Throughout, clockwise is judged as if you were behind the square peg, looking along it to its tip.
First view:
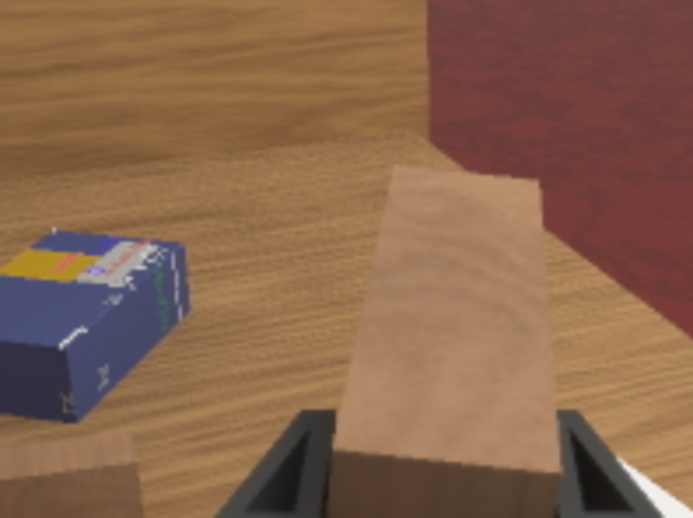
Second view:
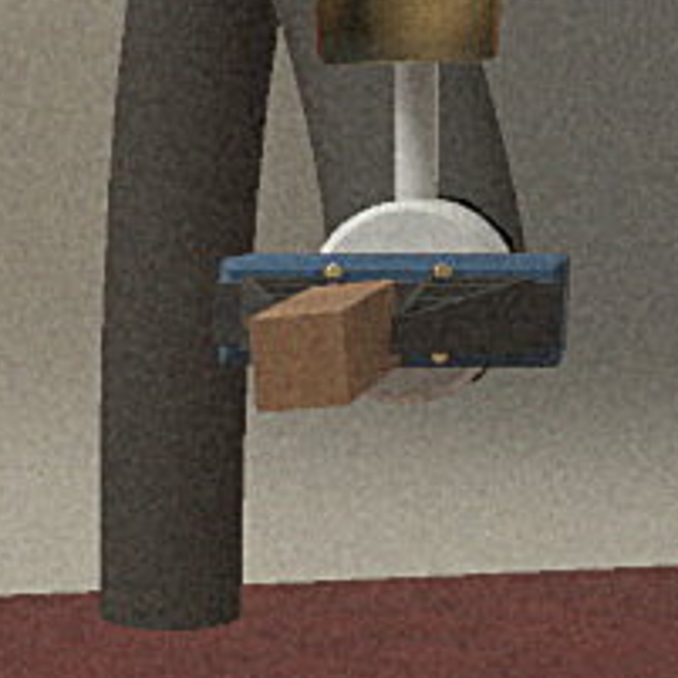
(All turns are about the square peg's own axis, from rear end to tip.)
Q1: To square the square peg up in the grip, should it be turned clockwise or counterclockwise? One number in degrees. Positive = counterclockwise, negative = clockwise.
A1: 6
